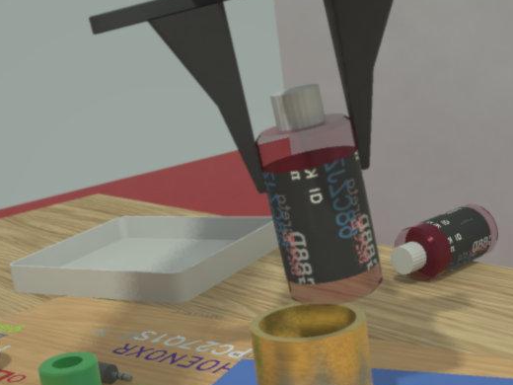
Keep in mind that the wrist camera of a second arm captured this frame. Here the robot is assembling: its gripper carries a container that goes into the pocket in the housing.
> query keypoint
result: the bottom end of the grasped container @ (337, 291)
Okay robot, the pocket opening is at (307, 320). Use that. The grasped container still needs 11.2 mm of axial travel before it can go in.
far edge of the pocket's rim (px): (306, 304)
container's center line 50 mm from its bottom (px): (308, 155)
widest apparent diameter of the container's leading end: 83 px
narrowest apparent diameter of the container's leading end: 26 px
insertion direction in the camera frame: [0.15, 0.96, 0.24]
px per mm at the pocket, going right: 2.8
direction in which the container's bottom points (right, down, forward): [0.24, 0.94, 0.24]
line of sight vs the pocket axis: 70.4°
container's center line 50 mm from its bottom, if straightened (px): (322, 152)
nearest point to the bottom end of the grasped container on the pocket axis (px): (303, 291)
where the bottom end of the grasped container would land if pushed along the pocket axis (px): (340, 320)
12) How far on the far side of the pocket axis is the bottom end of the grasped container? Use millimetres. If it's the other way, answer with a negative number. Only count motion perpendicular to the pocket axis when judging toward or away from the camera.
-4.0
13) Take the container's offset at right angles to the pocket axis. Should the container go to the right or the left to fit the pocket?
It should go to the left.
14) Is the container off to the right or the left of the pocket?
It's off to the right.
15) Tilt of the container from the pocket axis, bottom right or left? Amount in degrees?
right, 5.6°
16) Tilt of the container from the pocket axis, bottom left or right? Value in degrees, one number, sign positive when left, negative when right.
-5.6
